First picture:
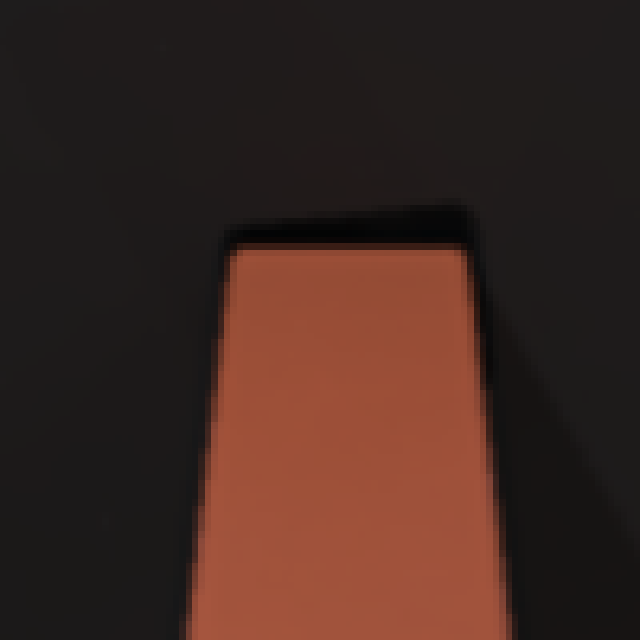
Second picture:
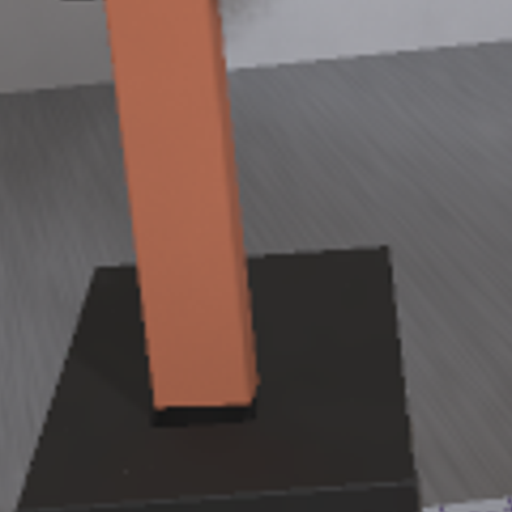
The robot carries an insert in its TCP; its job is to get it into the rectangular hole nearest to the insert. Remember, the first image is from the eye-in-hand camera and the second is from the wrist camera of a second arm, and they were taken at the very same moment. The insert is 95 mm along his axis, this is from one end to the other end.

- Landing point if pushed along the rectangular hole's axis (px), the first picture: [348, 318]
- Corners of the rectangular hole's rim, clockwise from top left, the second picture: [156, 403], [256, 395], [254, 419], [152, 427]
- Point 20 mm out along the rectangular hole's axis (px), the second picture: [189, 281]
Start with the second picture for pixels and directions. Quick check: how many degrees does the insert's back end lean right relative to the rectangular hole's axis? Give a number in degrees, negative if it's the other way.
0
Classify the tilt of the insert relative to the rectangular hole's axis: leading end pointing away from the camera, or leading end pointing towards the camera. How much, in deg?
1° away
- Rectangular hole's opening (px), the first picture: [356, 308]
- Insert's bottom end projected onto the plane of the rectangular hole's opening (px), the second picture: [208, 409]
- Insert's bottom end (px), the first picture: [349, 332]
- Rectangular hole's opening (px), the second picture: [205, 411]
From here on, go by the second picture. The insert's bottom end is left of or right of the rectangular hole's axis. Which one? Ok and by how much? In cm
0.06 cm right
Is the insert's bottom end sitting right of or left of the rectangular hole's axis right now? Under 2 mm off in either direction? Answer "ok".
ok
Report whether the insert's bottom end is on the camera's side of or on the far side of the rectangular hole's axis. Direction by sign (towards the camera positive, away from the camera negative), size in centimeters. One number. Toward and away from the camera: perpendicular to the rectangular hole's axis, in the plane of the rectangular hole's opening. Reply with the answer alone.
-0.05
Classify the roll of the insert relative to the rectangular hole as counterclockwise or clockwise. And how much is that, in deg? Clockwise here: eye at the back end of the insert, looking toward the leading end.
6° clockwise
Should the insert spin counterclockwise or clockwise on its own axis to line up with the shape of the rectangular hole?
Counterclockwise
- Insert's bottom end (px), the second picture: [206, 394]
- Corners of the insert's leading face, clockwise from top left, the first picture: [230, 250], [467, 250], [467, 415], [231, 415]
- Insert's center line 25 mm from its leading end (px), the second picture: [188, 229]
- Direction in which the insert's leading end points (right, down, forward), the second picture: [0.05, 0.89, 0.46]
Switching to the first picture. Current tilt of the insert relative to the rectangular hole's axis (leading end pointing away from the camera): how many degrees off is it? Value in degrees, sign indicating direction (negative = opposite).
0
